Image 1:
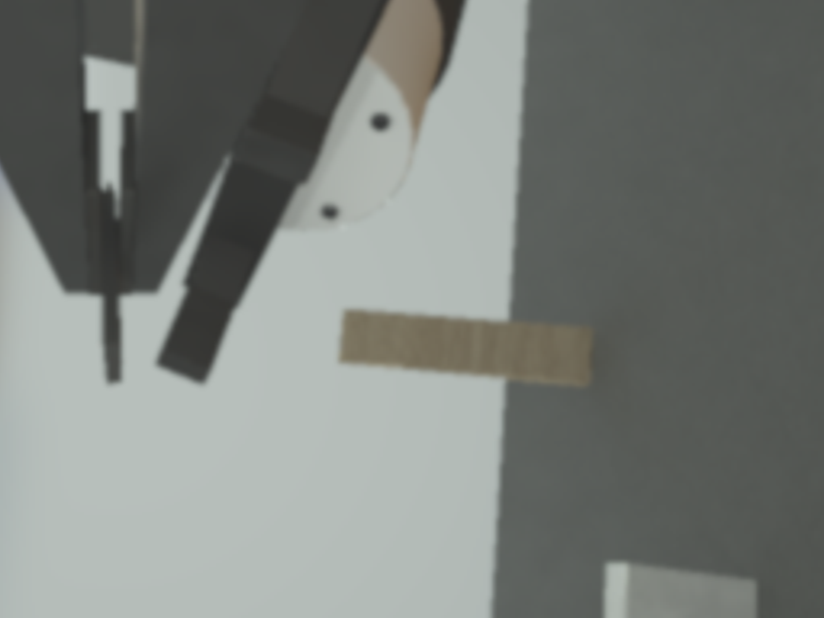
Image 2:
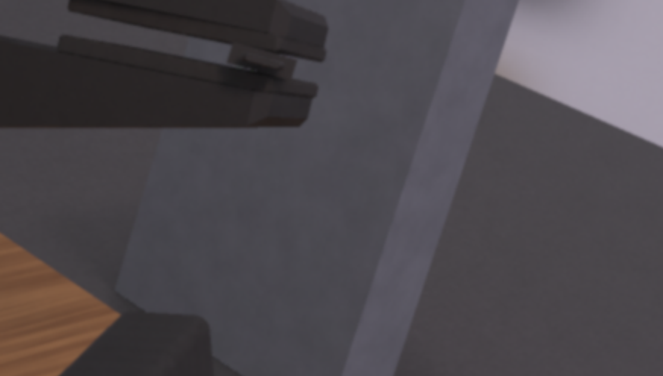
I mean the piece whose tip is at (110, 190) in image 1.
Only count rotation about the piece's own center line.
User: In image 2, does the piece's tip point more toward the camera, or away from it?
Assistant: Toward
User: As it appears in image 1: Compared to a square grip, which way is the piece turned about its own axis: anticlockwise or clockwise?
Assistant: Anticlockwise
